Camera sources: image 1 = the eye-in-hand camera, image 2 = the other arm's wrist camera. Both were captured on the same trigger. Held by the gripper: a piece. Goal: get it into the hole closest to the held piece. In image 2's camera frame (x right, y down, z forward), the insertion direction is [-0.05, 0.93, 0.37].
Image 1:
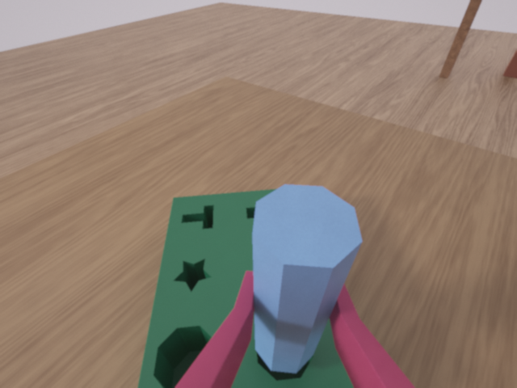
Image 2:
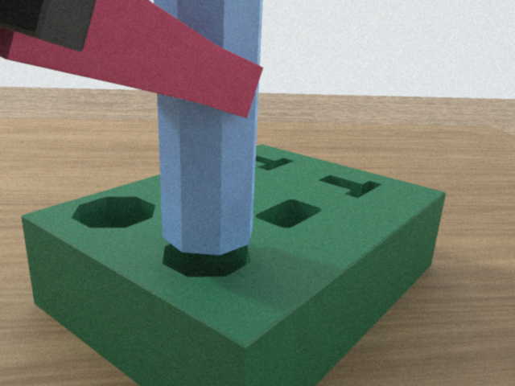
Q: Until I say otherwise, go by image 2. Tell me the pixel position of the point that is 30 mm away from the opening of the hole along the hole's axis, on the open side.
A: (207, 179)
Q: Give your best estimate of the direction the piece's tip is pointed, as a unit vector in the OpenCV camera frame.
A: [-0.05, 0.92, 0.39]
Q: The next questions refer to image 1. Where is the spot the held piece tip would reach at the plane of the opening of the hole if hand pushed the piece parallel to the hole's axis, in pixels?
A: (283, 345)
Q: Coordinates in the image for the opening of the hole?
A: (283, 346)
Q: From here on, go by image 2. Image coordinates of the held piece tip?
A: (208, 232)
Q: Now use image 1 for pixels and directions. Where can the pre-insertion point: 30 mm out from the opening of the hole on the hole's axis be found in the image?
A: (286, 326)
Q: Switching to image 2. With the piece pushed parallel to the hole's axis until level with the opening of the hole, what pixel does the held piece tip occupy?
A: (208, 253)
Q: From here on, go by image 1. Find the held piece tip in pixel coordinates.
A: (284, 339)
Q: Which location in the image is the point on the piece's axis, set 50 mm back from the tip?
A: (291, 299)
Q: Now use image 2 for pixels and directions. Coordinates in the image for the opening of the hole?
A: (206, 254)
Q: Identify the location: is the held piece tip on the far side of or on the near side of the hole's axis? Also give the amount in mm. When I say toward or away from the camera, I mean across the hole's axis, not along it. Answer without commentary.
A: Far side, 0.7 mm
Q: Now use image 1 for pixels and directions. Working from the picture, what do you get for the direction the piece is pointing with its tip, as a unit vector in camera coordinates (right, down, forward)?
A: [0.01, 0.73, 0.68]
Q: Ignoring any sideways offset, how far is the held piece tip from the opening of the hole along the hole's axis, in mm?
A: 8.9 mm
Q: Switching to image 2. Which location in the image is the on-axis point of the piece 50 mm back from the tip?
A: (209, 97)
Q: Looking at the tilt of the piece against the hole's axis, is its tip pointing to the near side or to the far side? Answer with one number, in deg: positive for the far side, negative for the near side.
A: 2
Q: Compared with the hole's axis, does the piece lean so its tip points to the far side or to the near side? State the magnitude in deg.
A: Far side, 2°
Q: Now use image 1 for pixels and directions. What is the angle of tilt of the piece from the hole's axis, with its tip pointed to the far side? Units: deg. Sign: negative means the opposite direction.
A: 1
